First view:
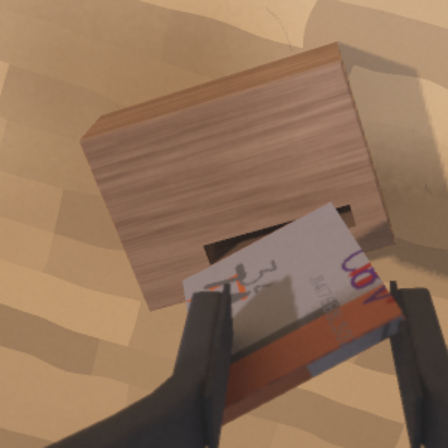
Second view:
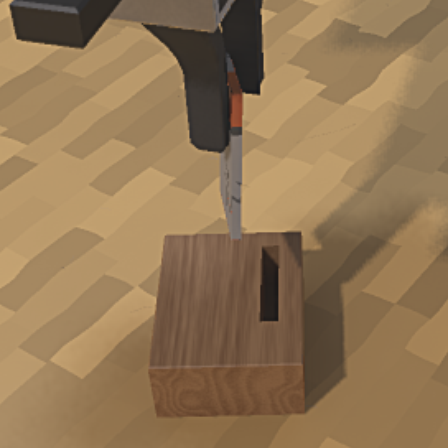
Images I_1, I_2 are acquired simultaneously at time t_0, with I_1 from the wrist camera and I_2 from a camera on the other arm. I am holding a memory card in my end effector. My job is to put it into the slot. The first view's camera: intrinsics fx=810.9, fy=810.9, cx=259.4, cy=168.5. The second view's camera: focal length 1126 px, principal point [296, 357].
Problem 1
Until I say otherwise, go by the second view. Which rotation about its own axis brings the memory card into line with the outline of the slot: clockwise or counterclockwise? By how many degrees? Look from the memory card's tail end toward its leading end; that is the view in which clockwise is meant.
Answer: 9 degrees clockwise
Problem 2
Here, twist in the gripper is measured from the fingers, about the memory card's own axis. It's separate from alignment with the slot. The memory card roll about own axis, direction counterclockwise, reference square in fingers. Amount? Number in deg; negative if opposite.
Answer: 24
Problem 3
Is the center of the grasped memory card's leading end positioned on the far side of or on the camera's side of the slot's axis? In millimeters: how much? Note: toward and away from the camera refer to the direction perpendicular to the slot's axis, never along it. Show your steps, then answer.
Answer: The second view: leading end at [229, 214], slot at [269, 282]
The first view: leading end at [259, 246], slot at [278, 235]
Let g be the gap along the axis, d the offset away from the second view's camera, and s the offset to the right in the second view
s ≈ -7.6 mm
In the second view it looks 15.2 mm out along the axis: 0.75 g + 0.66 d + 0.01 s = 15.2
In the first view it looks -2.7 mm across the axis (right is positive): 0.9 d + 0.44 s = -2.7
Solving: g = 19.7 mm, d = 0.7 mm
So: 0.7 mm to the far side
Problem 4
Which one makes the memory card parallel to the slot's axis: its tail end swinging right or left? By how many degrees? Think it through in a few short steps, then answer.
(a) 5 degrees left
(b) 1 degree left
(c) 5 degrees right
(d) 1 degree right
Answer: Leading end at [229, 214]
30 mm back along its center line: [230, 81]
If it were straight, that would be at [218, 95]
The difference has a component of 13.0 px right
At about 4.99 px/mm, that's 13.0 / 4.99 = 2.6 mm
Its tail end leans asin(2.6 / 30) = 5° that way, so its leading end points left
So: a
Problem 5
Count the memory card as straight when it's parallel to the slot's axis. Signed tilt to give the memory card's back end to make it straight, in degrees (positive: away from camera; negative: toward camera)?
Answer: -11°
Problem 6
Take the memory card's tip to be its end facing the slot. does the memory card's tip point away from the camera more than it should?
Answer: no
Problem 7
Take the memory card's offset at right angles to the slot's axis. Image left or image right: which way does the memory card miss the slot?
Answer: Image left
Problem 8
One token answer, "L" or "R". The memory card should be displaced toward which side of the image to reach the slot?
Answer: R
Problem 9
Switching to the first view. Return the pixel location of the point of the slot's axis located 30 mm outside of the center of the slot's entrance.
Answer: [272, 327]
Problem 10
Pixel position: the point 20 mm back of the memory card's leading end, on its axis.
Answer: [285, 316]
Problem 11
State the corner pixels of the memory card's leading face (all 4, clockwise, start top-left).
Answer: [182, 279], [330, 200], [336, 212], [189, 291]
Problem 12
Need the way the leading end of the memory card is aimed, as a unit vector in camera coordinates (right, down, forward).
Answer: [-0.16, -0.34, 0.93]
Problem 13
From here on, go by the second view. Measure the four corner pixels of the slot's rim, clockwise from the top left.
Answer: [261, 246], [279, 245], [278, 321], [259, 321]
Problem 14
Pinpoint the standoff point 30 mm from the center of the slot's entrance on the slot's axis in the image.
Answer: [262, 175]
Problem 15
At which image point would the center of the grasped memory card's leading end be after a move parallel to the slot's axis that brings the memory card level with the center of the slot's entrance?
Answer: [236, 282]
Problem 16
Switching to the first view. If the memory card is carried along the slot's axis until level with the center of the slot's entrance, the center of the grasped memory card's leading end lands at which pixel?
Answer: [265, 195]
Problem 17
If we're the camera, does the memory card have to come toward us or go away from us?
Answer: away from us
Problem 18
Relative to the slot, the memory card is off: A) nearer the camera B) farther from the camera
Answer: A
